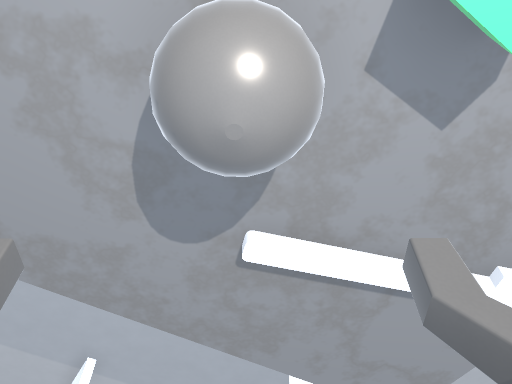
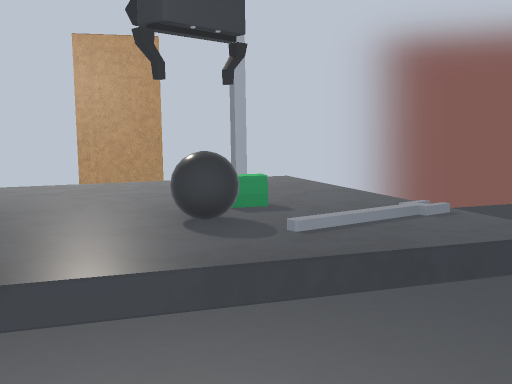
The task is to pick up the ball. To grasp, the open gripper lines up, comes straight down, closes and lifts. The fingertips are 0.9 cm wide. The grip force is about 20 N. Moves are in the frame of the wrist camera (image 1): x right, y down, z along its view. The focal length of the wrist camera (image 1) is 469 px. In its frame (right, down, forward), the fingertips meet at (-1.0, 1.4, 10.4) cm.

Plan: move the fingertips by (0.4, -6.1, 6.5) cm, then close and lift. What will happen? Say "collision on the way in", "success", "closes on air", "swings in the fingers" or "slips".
slips
